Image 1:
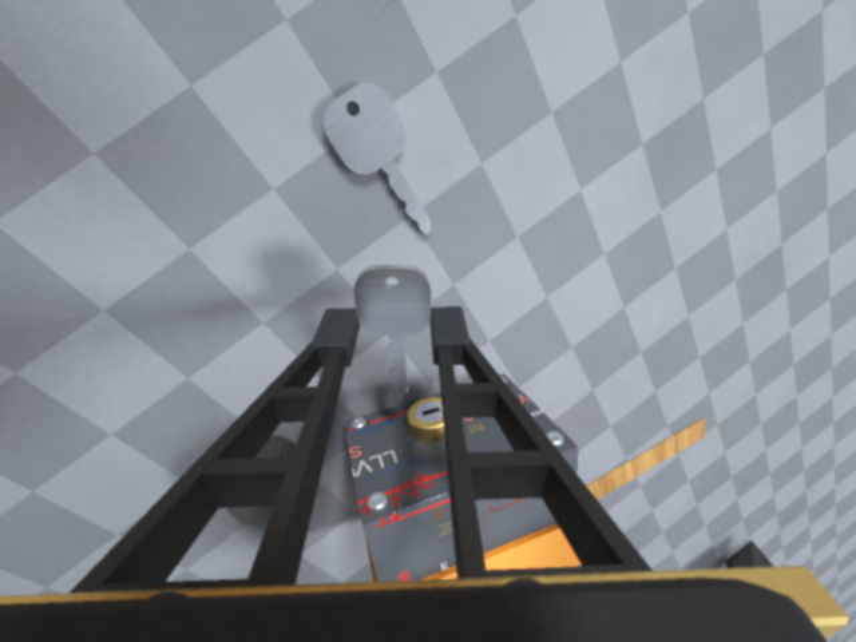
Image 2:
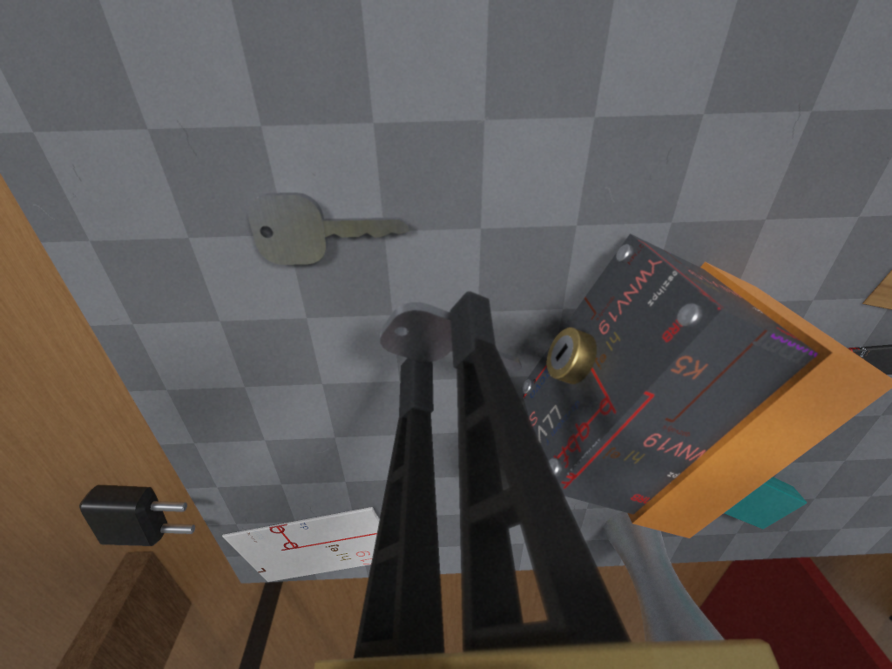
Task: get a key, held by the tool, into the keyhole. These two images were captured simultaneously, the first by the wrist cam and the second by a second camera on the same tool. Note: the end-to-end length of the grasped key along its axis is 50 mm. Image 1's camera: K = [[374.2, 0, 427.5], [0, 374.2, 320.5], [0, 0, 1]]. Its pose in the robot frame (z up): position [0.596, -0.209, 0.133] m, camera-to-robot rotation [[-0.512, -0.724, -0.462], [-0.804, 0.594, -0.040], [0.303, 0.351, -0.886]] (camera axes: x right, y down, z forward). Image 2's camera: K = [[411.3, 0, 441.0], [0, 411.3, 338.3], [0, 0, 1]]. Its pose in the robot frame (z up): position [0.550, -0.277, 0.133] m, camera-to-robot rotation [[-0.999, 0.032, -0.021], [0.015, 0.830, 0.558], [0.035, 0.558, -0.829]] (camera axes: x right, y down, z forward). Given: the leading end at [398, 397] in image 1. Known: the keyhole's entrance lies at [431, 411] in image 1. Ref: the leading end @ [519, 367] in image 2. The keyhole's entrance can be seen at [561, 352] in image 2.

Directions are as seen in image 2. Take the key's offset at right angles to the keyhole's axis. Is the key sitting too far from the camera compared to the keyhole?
Yes

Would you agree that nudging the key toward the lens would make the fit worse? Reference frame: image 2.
No

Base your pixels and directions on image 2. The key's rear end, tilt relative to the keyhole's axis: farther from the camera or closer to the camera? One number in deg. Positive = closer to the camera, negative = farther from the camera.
10

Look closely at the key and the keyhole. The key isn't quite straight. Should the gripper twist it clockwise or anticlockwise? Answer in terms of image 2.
anticlockwise

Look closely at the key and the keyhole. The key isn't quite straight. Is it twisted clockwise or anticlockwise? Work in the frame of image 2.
clockwise

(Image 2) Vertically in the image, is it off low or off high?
Low

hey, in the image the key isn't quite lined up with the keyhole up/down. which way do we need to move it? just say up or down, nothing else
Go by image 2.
up

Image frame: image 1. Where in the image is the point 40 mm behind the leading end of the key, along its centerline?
[393, 297]

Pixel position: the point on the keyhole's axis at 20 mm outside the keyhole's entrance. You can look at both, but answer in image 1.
[424, 365]

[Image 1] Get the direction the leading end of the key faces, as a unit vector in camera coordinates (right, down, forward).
[0.00, 0.86, 0.51]

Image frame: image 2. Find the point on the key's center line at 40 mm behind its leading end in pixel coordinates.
[417, 332]

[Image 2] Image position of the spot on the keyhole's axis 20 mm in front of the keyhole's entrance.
[510, 333]

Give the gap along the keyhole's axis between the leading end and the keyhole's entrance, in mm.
10.1 mm

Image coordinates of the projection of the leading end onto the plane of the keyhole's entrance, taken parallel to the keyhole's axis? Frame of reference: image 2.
[544, 375]

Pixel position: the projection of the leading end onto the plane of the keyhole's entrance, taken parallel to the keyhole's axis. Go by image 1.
[402, 420]

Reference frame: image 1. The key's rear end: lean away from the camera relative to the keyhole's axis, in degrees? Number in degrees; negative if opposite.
-8

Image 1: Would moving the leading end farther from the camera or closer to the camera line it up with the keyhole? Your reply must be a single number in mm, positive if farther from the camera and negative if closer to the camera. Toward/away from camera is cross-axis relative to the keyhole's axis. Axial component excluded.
2.0
